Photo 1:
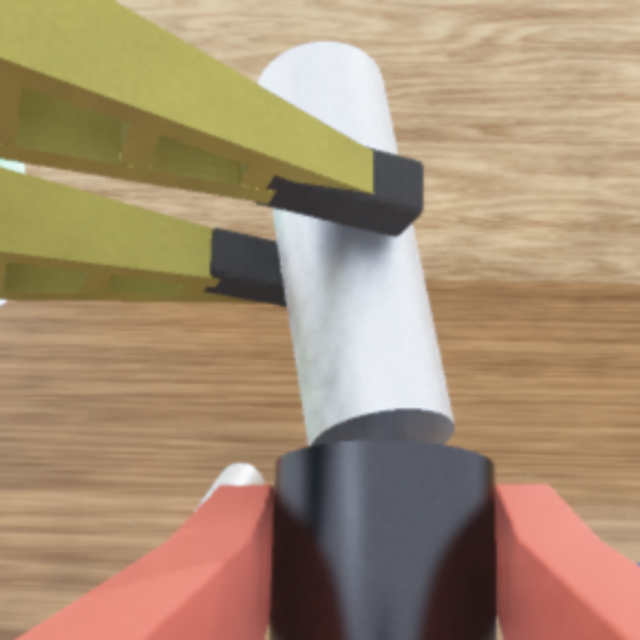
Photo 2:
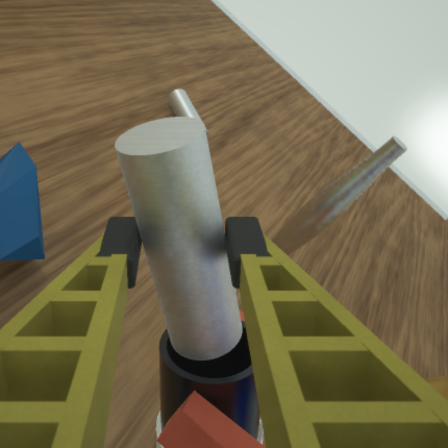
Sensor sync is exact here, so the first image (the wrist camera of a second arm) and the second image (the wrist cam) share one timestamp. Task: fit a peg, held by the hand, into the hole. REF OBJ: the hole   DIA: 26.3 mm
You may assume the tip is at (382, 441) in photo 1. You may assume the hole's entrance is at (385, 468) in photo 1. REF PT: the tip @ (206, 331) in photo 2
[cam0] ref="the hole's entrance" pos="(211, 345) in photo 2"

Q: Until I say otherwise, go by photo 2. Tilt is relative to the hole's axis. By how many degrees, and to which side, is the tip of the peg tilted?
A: 11° to the right
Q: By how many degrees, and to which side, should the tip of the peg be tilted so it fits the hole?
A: 11° to the left
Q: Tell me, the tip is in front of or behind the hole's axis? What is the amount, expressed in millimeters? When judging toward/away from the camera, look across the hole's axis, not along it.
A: 0 mm
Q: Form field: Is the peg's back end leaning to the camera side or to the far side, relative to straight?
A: The back end leans 7° to the camera side.
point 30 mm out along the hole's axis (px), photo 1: (387, 266)
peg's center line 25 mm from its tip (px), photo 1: (354, 289)
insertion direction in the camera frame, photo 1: [-0.01, 0.99, -0.16]
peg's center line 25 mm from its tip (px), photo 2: (189, 262)
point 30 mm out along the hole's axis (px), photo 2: (214, 253)
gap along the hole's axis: 4 mm
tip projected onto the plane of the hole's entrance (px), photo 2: (205, 344)
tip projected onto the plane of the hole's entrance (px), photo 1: (382, 471)
